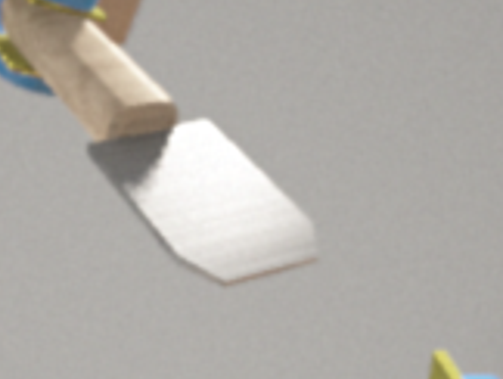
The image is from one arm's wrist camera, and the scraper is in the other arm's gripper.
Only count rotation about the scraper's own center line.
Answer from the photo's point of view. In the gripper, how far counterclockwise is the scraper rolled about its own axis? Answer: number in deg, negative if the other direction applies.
19
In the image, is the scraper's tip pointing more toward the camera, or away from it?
Toward
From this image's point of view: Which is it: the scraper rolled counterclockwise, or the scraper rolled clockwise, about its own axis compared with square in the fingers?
Counterclockwise
